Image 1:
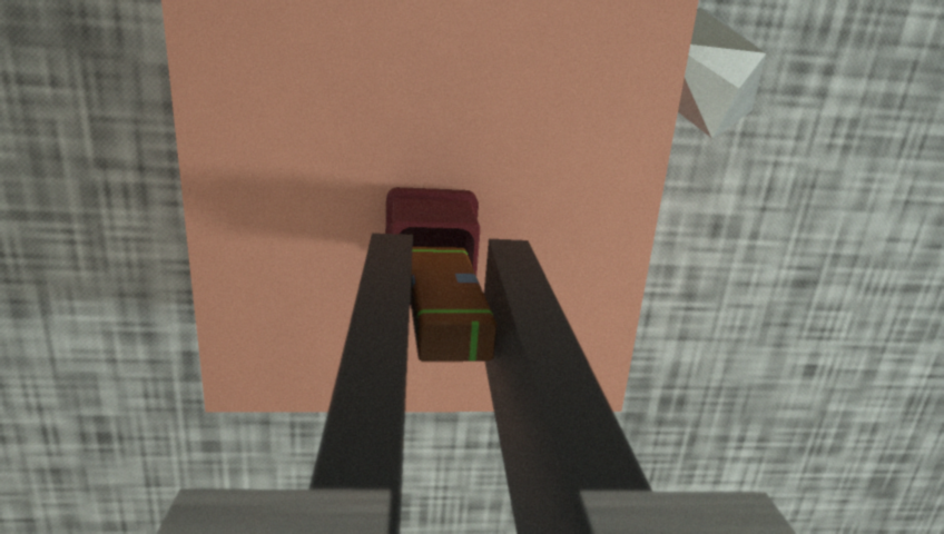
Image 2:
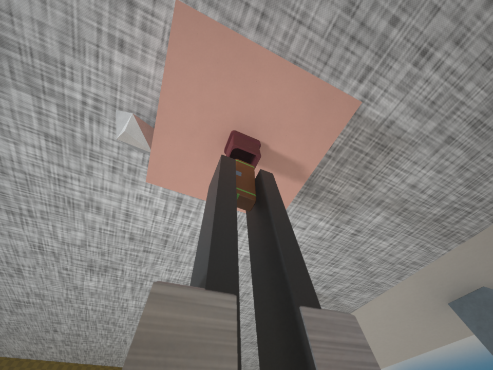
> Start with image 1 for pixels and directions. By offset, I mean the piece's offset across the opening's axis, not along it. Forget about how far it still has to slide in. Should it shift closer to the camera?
No
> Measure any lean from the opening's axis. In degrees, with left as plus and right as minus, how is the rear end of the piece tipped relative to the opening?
-3°
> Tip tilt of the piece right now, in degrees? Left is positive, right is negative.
+3°
